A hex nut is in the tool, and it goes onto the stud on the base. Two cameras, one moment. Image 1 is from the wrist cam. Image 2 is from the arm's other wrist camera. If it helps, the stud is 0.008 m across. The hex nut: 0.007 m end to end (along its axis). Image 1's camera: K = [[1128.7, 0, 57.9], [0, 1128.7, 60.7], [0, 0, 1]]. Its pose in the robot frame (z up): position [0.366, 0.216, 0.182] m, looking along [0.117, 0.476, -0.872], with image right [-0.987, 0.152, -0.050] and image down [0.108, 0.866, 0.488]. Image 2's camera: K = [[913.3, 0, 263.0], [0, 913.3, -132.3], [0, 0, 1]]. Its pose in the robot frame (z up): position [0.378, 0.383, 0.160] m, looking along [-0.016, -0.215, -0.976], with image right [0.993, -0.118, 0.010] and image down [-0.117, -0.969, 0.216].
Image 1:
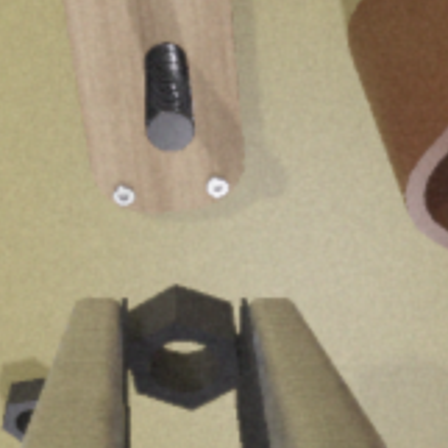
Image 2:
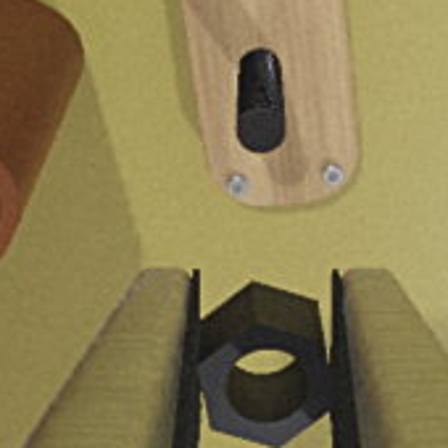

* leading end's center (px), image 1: (183, 327)
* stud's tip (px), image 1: (170, 132)
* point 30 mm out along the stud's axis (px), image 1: (178, 253)
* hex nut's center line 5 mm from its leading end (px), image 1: (183, 356)
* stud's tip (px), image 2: (260, 132)
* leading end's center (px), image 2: (263, 339)
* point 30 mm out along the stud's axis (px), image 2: (262, 254)
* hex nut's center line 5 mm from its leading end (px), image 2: (266, 373)
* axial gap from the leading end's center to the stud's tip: 44.3 mm
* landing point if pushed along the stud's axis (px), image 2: (260, 131)
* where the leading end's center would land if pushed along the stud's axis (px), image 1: (170, 132)

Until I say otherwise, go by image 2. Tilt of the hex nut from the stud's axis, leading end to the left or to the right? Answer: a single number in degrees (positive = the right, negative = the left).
-3
